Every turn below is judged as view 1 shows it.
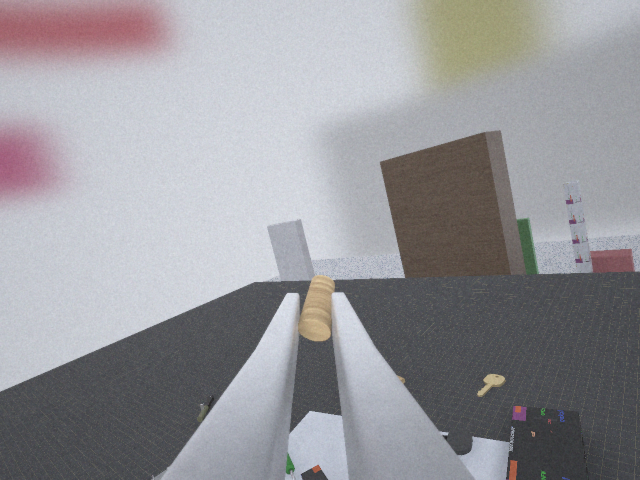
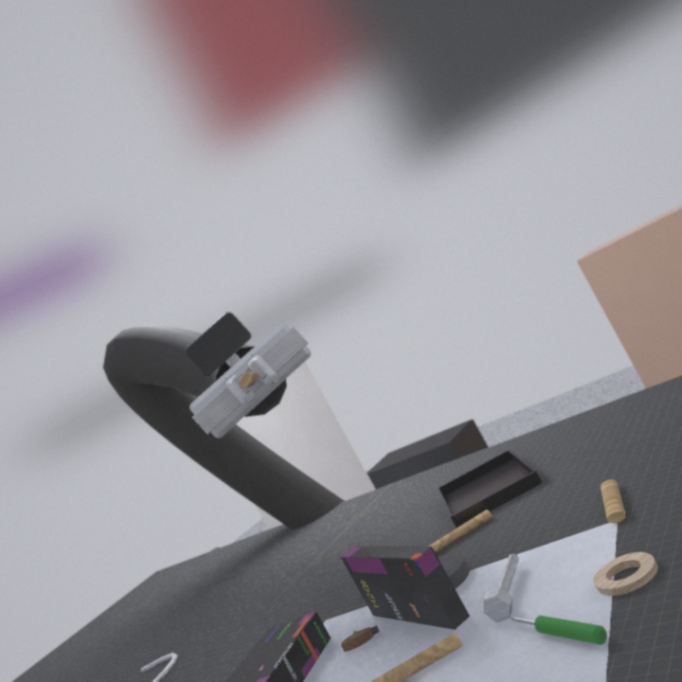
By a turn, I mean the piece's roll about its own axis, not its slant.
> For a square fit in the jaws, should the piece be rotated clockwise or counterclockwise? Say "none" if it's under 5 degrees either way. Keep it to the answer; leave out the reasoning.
counterclockwise
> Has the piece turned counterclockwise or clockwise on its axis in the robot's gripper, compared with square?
clockwise
